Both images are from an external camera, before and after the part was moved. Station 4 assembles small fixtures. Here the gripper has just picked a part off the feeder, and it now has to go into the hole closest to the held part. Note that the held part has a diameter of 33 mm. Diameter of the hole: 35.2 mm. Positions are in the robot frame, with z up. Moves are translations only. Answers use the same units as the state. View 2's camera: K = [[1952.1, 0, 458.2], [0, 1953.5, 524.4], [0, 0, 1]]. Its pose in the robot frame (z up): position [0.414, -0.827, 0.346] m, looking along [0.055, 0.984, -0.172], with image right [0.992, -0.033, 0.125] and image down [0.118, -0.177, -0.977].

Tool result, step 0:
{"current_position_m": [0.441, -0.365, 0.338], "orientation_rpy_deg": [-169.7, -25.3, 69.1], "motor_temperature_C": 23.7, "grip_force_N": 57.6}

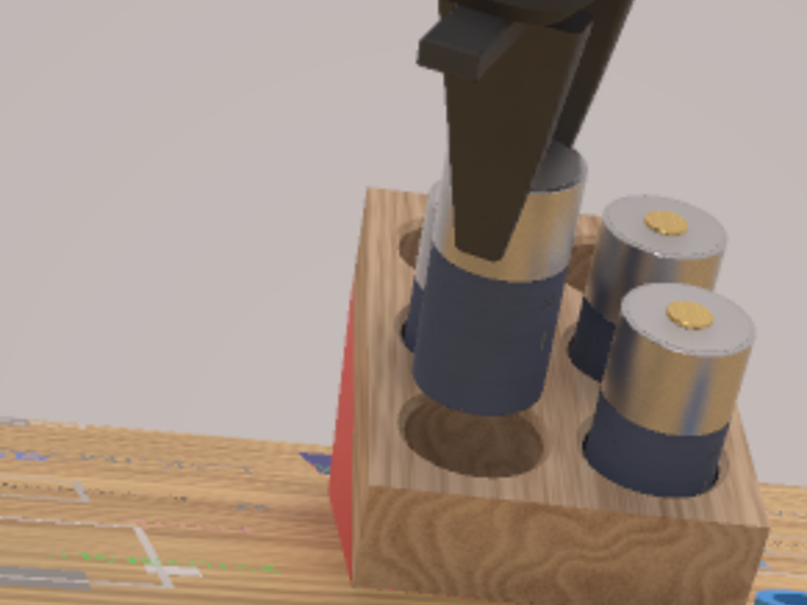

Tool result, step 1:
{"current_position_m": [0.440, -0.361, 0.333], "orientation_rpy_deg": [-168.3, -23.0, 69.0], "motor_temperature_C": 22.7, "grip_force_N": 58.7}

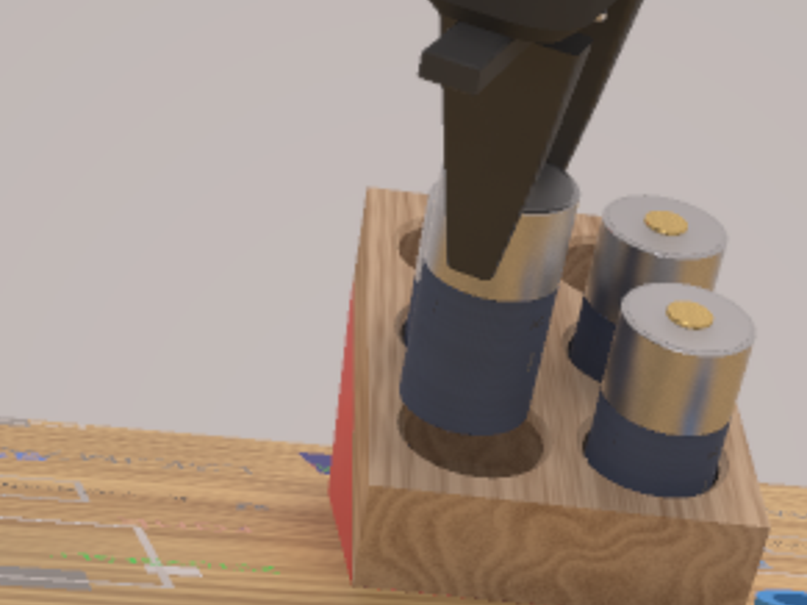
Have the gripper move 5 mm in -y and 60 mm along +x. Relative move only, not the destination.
[0.060, -0.005, 0.000]
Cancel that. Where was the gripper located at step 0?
[0.441, -0.365, 0.338]
